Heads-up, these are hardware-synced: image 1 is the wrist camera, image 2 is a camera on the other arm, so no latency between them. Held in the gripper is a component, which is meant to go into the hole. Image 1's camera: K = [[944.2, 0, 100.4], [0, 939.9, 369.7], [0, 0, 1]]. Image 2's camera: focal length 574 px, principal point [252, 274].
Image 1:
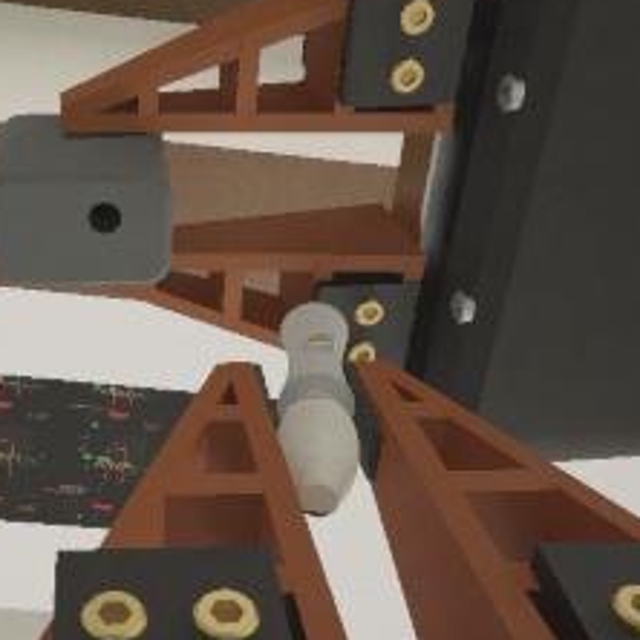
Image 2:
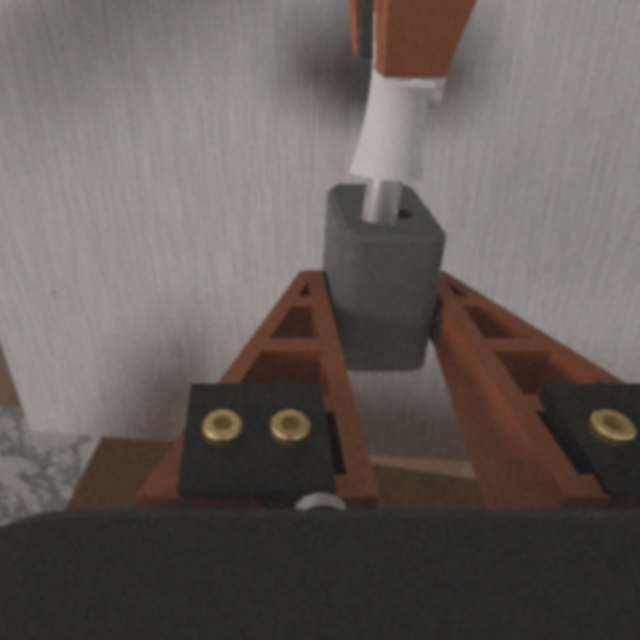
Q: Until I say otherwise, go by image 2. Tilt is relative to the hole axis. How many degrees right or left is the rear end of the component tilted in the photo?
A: 2° right.
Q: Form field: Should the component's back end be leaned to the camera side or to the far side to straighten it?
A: The back end should be leaned 12° to the camera side.
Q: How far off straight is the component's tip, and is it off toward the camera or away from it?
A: 12°, toward the camera
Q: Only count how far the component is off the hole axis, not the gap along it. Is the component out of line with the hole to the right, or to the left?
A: left
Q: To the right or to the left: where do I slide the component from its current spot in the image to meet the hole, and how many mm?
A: To the right, 2.8 mm
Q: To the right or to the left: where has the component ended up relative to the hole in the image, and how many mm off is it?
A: To the left, 2.8 mm
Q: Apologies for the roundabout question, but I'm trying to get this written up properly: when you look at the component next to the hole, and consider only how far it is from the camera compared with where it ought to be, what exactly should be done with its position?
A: Move it farther from the camera
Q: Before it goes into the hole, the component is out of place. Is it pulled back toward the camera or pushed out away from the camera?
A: Pulled back
